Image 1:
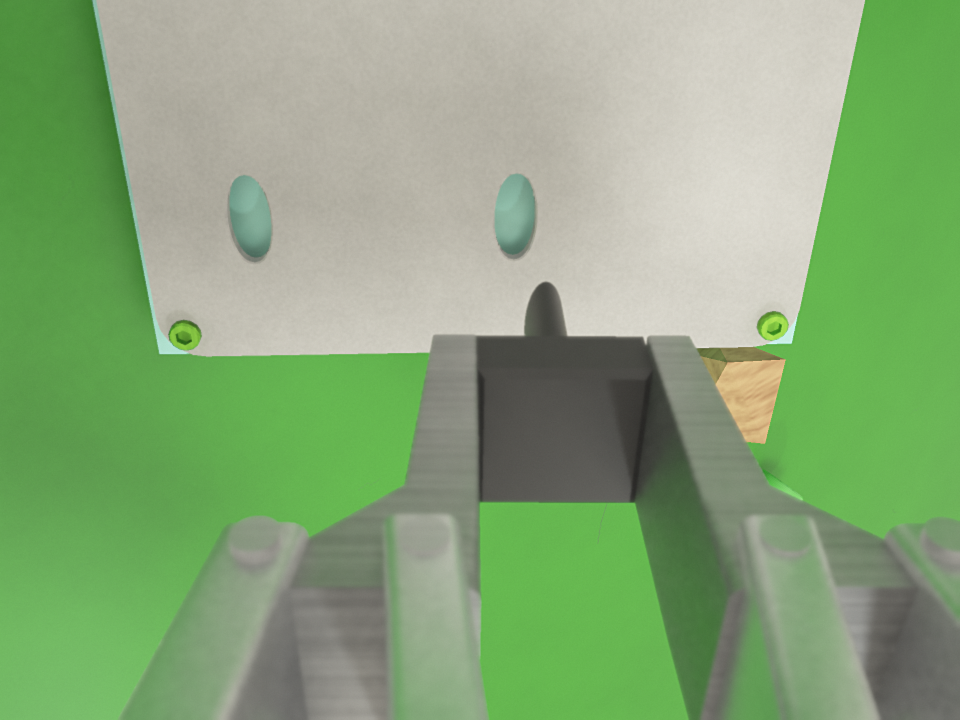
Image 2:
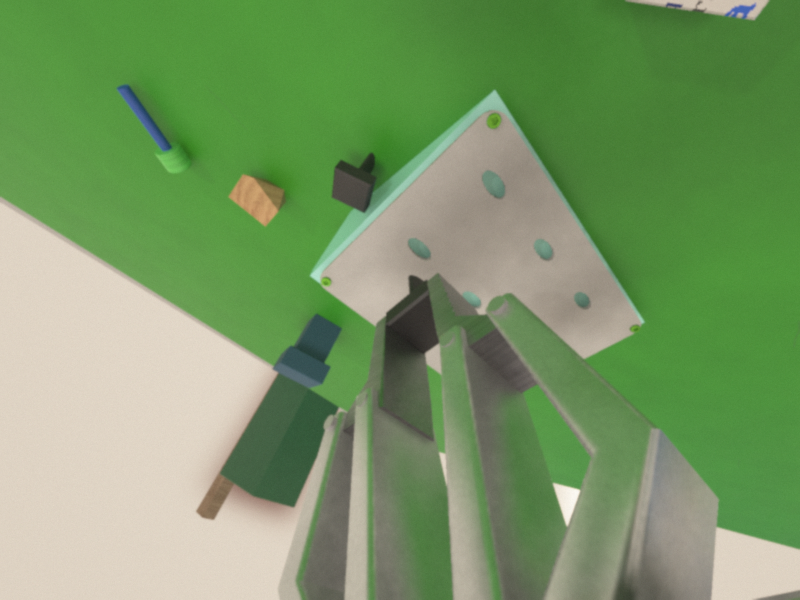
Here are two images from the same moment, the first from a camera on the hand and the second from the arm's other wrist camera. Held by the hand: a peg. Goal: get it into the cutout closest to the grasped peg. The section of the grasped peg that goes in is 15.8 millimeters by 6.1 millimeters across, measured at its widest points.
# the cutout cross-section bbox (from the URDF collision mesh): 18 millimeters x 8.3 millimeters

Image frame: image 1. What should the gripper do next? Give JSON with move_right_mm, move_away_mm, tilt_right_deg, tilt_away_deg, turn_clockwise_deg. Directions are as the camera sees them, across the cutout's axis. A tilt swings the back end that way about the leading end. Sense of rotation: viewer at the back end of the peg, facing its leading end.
{"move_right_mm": -0.1, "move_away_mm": -2.6, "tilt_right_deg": 3, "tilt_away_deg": -2, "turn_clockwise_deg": 0}

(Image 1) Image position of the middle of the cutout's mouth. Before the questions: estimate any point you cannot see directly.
(515, 218)

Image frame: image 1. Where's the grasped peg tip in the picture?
(543, 325)

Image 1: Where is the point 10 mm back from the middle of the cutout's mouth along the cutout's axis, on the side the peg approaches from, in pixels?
(520, 237)

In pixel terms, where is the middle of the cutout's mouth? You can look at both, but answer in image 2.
(419, 249)

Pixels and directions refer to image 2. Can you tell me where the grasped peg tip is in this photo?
(420, 286)

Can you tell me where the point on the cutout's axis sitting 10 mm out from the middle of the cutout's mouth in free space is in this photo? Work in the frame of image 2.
(420, 257)

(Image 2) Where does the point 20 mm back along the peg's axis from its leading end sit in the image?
(423, 310)

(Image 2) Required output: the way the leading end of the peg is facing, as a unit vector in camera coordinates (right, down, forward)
[-0.01, -0.54, 0.84]

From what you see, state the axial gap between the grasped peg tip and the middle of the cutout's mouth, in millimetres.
41.0

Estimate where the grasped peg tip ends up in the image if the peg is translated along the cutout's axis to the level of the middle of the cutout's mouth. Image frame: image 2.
(415, 247)

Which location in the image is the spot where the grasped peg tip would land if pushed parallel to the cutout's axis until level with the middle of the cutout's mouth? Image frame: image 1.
(519, 229)

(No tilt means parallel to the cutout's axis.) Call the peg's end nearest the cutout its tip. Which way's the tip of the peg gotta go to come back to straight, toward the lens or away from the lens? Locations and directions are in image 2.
Toward

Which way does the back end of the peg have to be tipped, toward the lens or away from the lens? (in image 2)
Away from the lens

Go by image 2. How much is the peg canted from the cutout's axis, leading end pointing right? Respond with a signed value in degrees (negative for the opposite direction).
-1
